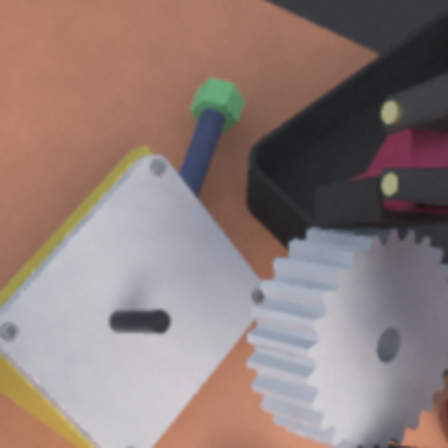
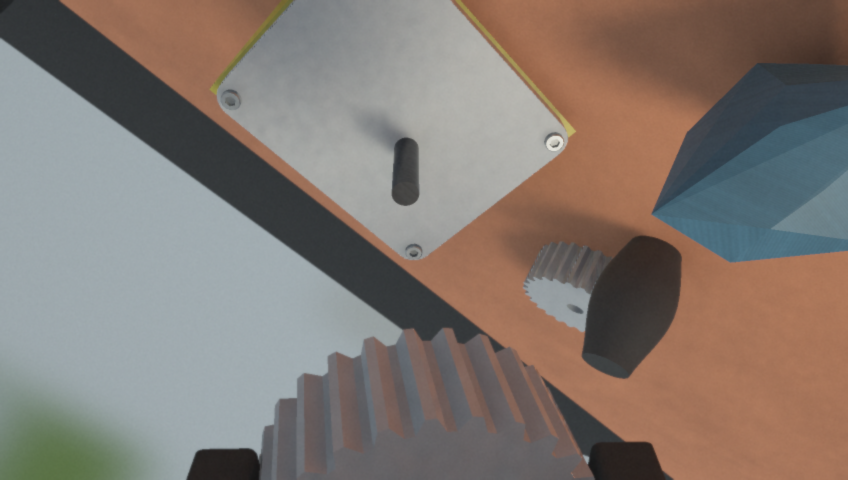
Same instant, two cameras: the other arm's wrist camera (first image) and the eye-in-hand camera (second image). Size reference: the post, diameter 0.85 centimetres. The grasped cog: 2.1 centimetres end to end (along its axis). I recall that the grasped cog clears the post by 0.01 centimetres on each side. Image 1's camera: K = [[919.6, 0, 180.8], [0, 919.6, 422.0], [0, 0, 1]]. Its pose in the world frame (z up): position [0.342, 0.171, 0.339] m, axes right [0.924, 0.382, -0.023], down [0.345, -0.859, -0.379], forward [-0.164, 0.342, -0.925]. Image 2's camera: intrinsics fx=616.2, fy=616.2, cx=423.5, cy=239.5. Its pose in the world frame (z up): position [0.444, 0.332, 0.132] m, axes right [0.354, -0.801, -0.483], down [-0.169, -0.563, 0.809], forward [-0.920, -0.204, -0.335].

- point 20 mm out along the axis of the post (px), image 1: (191, 321)
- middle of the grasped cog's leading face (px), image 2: (412, 448)
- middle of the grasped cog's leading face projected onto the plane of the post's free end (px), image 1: (154, 328)
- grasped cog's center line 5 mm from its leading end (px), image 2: (416, 469)
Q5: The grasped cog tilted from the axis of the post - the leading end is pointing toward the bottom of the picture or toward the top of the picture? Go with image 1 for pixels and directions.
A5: up
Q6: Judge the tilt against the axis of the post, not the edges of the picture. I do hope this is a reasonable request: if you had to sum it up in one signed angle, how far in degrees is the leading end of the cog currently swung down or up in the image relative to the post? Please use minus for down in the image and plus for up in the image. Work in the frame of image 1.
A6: +9°
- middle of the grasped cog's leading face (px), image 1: (326, 331)
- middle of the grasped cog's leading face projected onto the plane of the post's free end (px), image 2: (413, 200)
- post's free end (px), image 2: (405, 194)
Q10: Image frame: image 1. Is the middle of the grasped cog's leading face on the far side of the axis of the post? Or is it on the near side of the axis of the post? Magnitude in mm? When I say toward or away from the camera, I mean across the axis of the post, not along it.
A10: 2 mm to the near side
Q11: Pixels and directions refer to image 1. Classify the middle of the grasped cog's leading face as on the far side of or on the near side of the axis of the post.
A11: near side
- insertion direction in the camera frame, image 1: [-0.53, -0.09, 0.84]
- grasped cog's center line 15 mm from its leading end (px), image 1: (370, 341)
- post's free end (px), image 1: (160, 321)
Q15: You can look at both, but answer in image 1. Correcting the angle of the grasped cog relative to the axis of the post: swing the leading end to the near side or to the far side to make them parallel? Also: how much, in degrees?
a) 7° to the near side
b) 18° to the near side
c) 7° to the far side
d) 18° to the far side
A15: c
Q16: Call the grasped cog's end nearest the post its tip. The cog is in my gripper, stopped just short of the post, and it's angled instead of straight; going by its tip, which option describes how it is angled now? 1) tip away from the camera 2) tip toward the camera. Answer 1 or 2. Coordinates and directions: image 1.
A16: 2
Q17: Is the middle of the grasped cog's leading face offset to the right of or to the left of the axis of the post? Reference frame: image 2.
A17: right
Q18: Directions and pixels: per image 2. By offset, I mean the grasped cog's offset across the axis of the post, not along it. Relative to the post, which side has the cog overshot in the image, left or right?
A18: Right
